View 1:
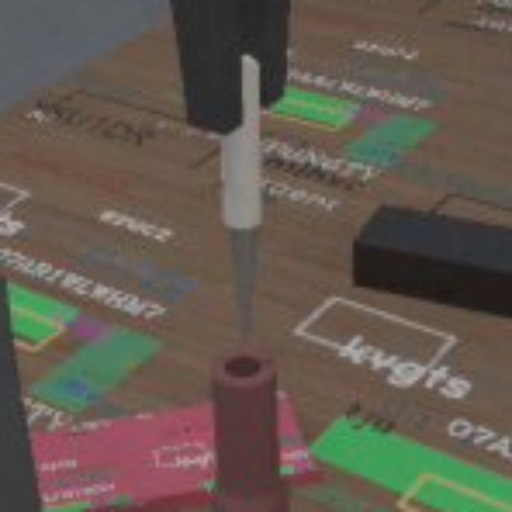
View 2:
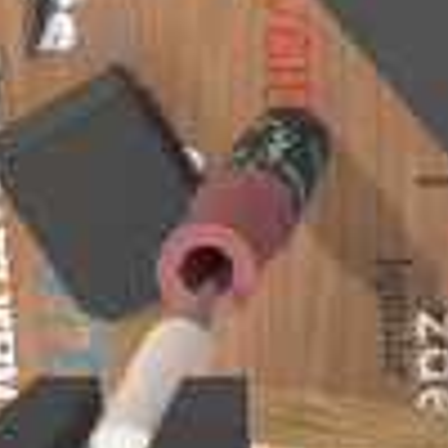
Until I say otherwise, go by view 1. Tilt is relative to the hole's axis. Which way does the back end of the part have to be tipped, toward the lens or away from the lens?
Toward the lens

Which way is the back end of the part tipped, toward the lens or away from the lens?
Away from the lens

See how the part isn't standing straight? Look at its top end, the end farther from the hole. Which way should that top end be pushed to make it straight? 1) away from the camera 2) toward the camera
2

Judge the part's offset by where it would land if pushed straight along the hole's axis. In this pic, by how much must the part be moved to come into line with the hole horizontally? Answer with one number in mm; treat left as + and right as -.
+1 mm

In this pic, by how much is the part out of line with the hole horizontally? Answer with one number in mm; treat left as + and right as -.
-1 mm

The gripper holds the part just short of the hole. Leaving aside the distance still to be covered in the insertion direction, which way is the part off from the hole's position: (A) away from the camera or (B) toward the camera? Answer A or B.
A

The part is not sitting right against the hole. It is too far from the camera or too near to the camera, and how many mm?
Too far from the camera, by 1 mm.

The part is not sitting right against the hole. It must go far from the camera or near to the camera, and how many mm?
Near to the camera, by 1 mm.
